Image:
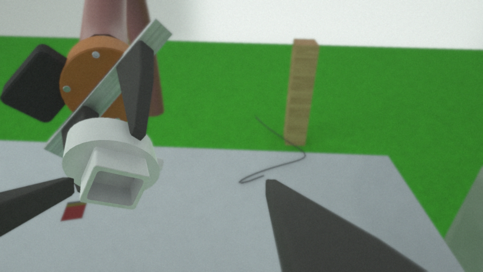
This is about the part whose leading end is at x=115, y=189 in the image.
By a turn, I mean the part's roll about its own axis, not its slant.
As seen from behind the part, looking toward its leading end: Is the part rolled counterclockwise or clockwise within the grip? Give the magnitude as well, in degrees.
clockwise, 17°
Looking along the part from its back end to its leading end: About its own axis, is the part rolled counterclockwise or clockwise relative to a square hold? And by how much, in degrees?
clockwise, 17°
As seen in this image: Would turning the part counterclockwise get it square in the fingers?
no
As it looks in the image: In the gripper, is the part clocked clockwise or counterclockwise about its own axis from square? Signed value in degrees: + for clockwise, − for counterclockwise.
-17
